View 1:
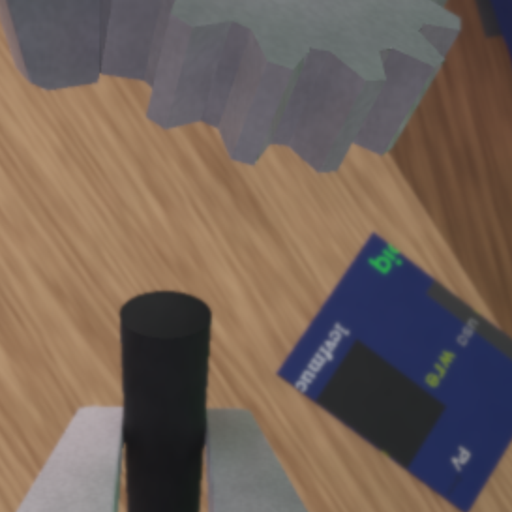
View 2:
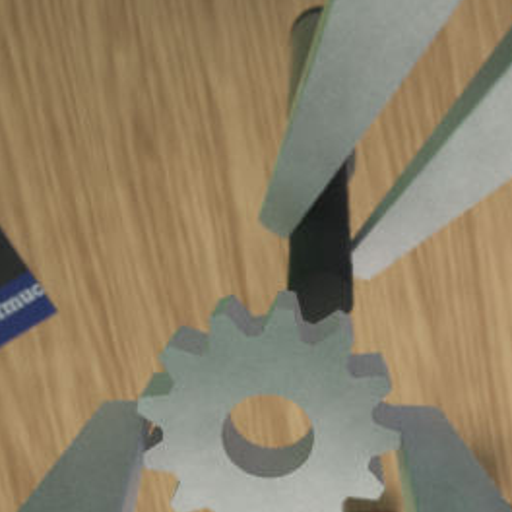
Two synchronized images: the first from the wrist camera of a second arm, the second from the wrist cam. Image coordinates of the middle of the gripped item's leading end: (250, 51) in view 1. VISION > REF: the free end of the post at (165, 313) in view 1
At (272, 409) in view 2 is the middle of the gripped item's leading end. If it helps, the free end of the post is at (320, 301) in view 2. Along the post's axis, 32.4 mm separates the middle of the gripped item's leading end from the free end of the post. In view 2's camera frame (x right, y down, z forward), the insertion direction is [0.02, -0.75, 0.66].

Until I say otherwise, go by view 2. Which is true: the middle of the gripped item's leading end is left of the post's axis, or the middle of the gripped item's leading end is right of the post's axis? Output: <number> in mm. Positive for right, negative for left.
-8
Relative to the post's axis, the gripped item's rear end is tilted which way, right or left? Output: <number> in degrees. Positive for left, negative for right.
1
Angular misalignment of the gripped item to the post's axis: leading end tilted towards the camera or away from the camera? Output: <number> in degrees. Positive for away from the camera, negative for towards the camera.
23
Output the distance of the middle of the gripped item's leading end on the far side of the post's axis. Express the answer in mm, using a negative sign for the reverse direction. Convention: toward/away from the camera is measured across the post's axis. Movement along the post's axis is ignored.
-4
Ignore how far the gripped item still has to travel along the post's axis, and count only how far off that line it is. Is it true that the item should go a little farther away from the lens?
Yes
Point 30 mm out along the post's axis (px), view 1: (168, 74)
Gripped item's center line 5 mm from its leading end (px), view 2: (270, 423)
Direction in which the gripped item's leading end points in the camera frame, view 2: [0.04, -0.43, 0.90]
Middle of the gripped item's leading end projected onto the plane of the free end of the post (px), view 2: (279, 280)
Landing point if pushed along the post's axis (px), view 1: (229, 314)
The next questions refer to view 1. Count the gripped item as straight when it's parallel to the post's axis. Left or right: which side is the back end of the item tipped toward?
Right
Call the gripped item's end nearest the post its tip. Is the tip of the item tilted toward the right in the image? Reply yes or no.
no
